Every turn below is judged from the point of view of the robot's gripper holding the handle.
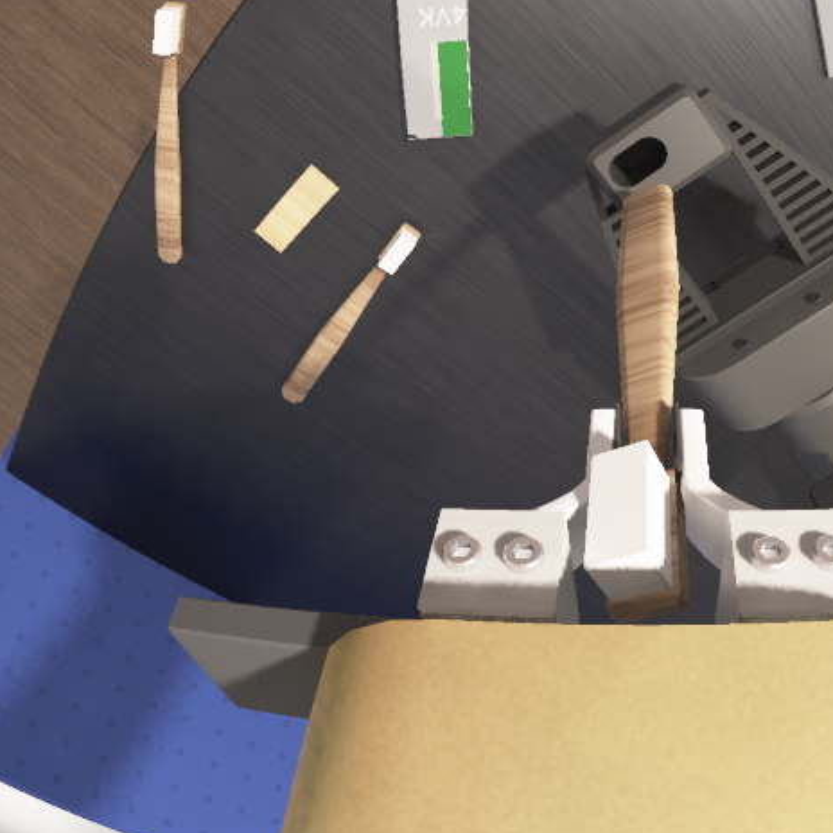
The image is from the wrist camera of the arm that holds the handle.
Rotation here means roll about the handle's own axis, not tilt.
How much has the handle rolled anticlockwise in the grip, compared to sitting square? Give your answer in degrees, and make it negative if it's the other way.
+23
